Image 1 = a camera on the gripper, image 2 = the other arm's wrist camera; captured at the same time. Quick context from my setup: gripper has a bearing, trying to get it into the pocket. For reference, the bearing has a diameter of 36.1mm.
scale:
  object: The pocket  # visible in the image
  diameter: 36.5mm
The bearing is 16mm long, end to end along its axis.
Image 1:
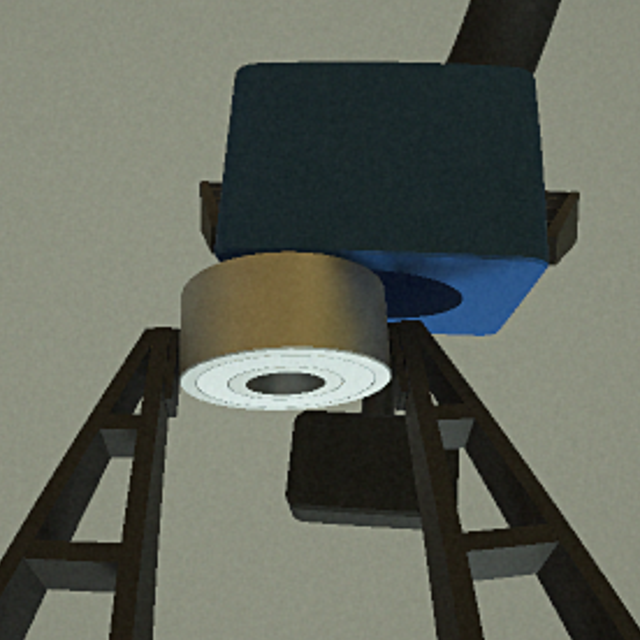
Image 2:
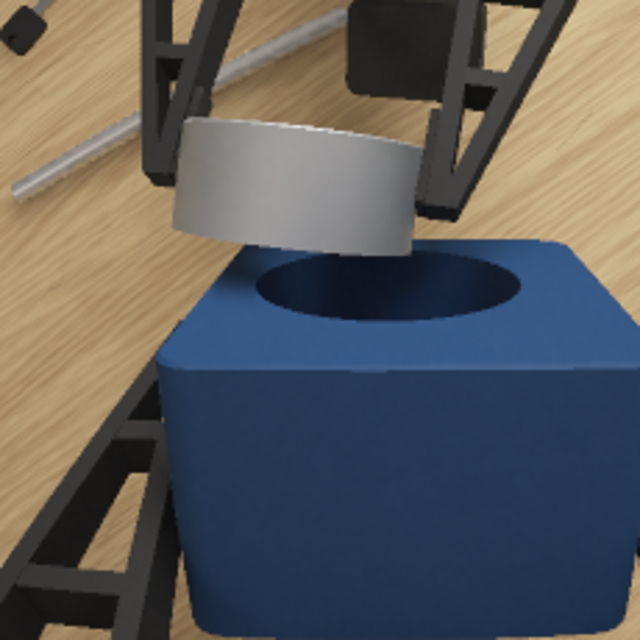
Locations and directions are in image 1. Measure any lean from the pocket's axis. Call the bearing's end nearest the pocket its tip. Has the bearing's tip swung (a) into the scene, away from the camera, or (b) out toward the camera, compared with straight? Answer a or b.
a
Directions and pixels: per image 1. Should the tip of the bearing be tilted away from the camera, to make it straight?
No
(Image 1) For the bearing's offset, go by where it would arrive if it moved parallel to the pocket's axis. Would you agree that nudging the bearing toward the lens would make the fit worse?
Yes
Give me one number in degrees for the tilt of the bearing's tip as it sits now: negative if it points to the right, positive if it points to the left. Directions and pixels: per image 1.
+6°
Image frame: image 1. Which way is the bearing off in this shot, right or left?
It's off to the left.
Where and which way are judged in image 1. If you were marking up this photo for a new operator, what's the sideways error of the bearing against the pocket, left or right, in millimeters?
Left, 16 mm
